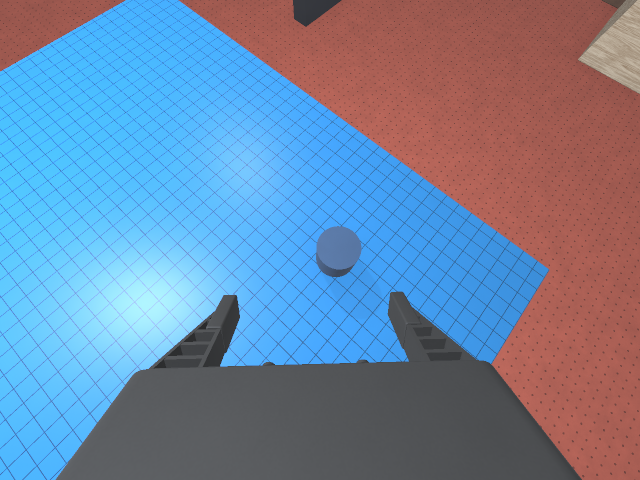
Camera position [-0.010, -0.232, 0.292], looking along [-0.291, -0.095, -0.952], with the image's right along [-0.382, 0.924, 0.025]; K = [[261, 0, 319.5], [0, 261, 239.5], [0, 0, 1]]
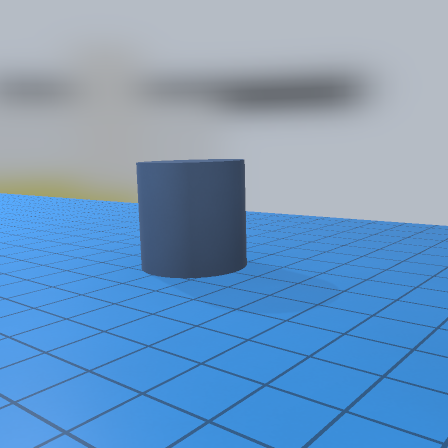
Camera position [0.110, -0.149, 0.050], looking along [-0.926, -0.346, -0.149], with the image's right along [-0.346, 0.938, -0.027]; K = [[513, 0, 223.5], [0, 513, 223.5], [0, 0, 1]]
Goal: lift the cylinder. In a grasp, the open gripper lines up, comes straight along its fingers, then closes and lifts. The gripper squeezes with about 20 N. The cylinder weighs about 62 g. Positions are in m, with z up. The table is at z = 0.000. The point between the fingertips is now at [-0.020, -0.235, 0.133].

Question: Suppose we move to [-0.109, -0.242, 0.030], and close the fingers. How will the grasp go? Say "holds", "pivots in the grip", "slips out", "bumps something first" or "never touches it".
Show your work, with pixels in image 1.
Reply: Open fingertips: [298, 230] and [381, 229]
Their height above the table: 0.030 m
Way in: clear.
The fingers overlap it by 0.024 m from their tips.
Width at the pads: 0.043 m
Once gripped, the pads press on it about 5° from head-on.
Weight: about 62 g
Center of mass: [337, 253]
The pads can hold that.
Answer: holds
